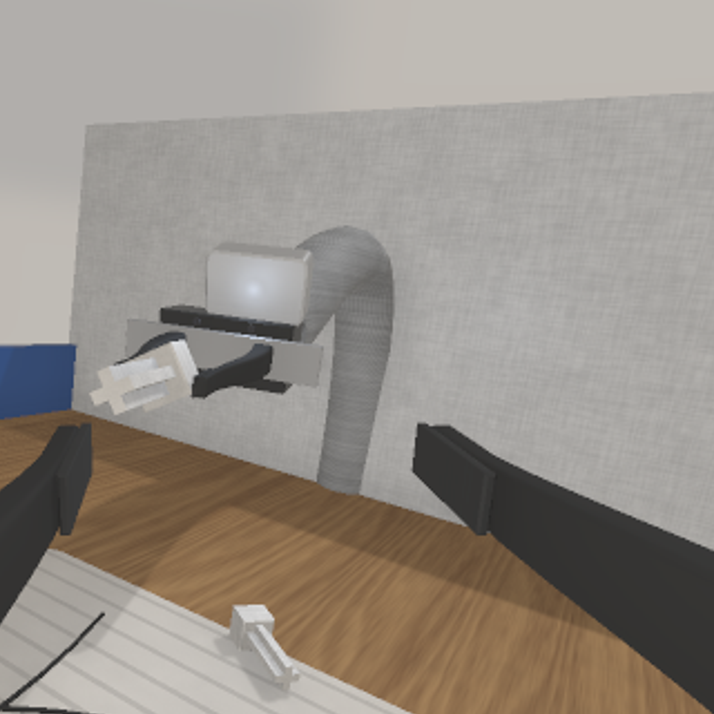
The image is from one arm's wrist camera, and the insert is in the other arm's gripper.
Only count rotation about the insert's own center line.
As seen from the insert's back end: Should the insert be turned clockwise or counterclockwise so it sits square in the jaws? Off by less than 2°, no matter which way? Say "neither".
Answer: Counterclockwise

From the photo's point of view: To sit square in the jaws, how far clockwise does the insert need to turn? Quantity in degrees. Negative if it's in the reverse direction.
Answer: 31

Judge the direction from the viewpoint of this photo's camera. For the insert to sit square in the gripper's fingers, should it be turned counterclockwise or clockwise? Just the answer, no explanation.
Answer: Clockwise

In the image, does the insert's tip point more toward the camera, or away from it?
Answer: Toward

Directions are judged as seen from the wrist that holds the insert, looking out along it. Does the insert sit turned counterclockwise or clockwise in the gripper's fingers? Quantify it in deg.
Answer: Clockwise, 31°
